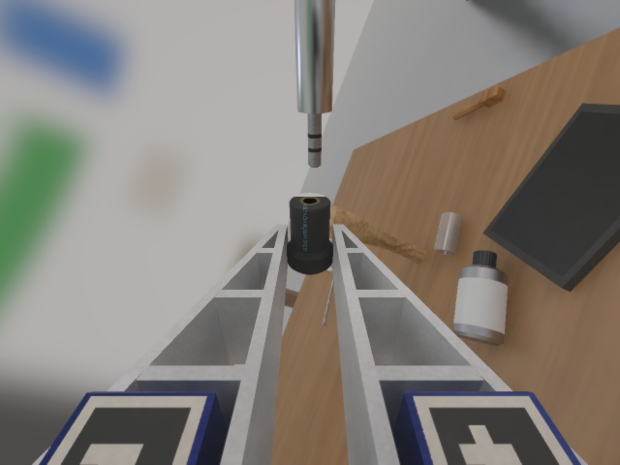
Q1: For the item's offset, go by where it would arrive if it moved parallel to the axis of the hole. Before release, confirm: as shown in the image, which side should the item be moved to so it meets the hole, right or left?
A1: Left
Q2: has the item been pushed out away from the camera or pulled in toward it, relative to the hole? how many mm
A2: pulled in toward the camera, 5 mm
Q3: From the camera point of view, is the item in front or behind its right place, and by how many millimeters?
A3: In front, 5 mm
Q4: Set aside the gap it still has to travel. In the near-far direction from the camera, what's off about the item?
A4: It's too near the camera.
